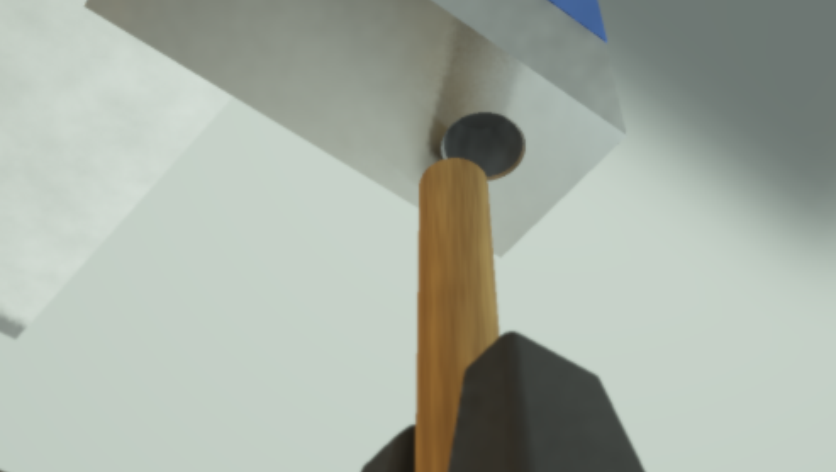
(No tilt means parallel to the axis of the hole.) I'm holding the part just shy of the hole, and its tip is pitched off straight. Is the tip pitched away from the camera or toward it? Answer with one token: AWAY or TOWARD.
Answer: AWAY
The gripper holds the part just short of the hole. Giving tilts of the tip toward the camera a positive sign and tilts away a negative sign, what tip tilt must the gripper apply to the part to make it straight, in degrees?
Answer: +1.9°
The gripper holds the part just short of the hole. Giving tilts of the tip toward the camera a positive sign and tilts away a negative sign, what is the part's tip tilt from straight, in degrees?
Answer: -1.9°
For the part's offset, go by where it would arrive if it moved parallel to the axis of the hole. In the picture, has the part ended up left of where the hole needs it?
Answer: Yes
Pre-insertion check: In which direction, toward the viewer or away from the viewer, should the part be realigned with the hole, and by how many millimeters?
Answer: Toward the viewer, 3.9 mm
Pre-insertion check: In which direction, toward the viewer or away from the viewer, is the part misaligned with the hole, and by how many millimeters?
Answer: Away from the viewer, 3.9 mm
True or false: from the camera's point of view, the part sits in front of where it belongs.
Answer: False
